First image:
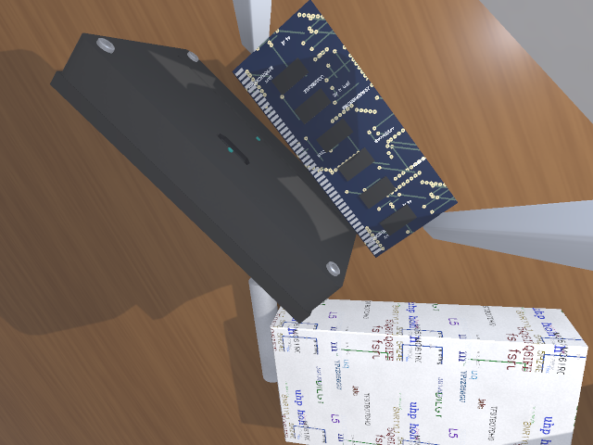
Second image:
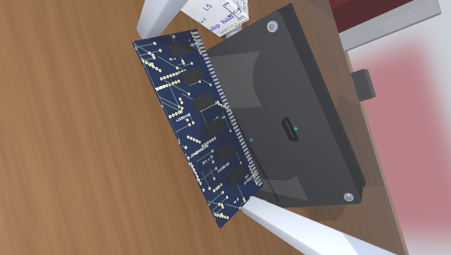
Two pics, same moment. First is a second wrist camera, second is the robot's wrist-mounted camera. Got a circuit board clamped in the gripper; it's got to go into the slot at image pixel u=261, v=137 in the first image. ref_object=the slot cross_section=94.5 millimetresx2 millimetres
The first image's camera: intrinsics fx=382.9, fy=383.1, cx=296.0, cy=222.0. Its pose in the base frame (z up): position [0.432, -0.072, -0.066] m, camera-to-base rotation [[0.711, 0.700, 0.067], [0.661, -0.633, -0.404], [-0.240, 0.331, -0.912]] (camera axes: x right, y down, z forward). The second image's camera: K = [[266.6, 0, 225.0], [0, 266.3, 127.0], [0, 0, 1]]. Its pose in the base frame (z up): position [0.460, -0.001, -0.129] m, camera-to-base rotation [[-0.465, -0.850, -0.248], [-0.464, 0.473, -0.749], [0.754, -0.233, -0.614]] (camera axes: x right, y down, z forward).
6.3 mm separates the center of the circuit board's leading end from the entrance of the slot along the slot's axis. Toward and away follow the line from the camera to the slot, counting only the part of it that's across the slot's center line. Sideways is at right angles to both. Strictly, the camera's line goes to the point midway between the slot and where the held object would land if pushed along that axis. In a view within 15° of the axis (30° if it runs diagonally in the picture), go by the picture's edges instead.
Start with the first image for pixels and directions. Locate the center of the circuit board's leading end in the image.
(306, 167)
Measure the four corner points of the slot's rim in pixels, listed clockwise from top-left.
(180, 58), (183, 59), (337, 213), (336, 214)
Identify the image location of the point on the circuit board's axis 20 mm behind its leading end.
(346, 136)
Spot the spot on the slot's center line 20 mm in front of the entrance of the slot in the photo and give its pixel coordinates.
(292, 101)
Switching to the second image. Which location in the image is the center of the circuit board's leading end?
(230, 111)
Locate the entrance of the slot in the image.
(246, 140)
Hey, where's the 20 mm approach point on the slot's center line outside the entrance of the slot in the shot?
(231, 159)
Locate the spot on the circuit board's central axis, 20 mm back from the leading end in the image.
(206, 124)
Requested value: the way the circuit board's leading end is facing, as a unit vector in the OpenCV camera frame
[0.63, -0.39, 0.68]
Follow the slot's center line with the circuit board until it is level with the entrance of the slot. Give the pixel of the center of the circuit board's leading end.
(235, 106)
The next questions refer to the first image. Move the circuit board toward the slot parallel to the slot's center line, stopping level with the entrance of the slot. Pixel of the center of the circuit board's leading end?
(296, 178)
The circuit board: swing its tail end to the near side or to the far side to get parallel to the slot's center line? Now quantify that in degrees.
Near side, 8°
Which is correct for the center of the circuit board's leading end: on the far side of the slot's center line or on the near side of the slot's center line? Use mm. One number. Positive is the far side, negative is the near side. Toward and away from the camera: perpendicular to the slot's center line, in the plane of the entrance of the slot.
-6.9
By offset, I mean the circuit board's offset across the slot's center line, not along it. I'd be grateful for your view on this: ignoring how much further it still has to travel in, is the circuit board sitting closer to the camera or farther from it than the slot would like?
closer
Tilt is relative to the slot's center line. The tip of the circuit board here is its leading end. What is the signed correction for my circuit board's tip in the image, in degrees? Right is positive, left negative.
8°
